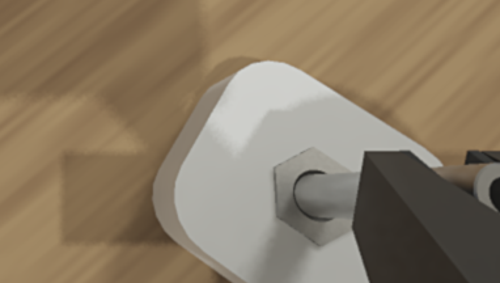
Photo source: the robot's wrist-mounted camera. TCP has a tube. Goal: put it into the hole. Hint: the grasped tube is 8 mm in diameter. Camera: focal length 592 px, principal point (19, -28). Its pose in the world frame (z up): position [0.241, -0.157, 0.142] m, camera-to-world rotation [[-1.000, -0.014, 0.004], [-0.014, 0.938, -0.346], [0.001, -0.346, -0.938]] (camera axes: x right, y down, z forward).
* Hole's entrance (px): (317, 195)
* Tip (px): (314, 195)
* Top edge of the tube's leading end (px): (311, 174)
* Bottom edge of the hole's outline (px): (321, 222)
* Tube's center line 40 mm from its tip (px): (449, 196)
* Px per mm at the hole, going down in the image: 5.3
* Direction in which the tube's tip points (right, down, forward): [0.00, 0.35, 0.94]

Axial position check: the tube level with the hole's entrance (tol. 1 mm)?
Yes
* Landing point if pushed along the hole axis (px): (314, 195)
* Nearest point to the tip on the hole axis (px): (318, 195)

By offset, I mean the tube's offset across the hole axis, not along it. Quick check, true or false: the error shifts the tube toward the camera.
True

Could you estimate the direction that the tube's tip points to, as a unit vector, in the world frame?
[0.00, 0.00, -1.00]

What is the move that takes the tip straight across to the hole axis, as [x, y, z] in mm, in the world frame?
[-0.7, -0.1, 0.0]
